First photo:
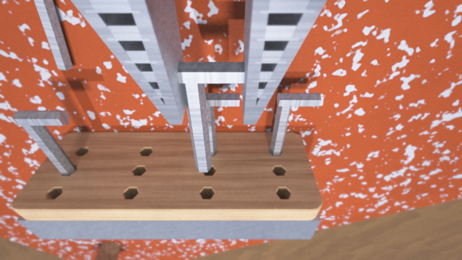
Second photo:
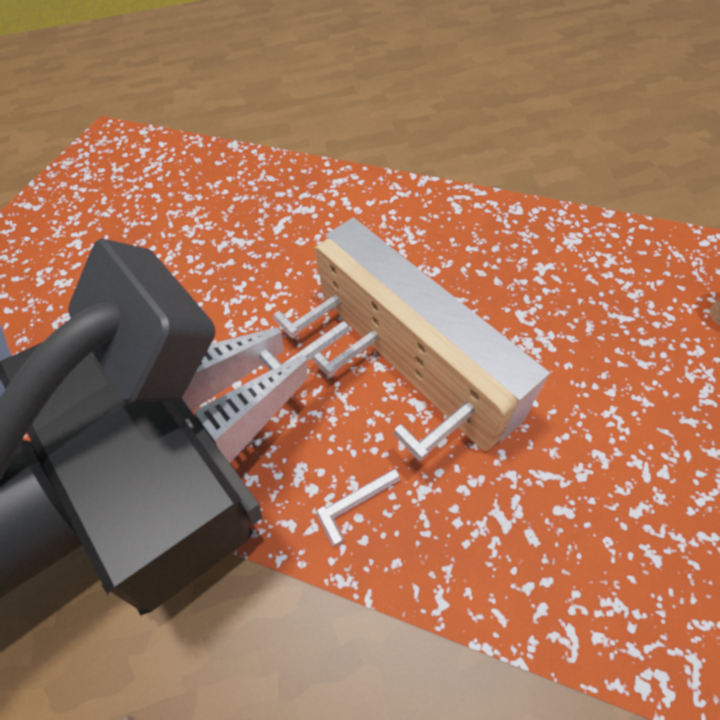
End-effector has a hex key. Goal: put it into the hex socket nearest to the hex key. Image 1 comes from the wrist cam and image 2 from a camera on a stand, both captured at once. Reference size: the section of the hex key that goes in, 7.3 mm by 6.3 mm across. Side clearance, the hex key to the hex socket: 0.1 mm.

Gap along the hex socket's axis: 20.9 mm
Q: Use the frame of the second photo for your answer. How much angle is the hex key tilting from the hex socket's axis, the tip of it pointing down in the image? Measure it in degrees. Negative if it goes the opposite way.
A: -0.1
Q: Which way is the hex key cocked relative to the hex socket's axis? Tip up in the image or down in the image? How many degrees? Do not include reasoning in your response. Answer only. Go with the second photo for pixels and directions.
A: 0.1° up
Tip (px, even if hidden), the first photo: [204, 167]
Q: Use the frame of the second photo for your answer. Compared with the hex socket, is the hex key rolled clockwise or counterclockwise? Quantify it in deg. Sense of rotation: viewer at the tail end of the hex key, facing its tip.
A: 0.0°
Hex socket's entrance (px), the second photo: [374, 307]
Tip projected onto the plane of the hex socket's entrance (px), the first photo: [207, 192]
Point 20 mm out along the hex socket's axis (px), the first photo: [204, 168]
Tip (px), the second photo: [346, 326]
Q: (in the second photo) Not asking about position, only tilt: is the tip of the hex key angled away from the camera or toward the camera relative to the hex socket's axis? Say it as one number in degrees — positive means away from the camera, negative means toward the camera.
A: 0.1
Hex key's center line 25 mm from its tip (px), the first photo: [198, 125]
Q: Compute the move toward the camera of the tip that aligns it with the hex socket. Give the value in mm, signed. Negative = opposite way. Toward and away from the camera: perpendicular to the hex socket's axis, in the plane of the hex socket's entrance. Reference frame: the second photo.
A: 0.1
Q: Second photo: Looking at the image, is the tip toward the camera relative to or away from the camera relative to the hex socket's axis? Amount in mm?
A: 0.1 mm away
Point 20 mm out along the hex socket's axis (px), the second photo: [348, 325]
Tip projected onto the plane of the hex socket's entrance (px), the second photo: [374, 306]
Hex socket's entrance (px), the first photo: [207, 192]
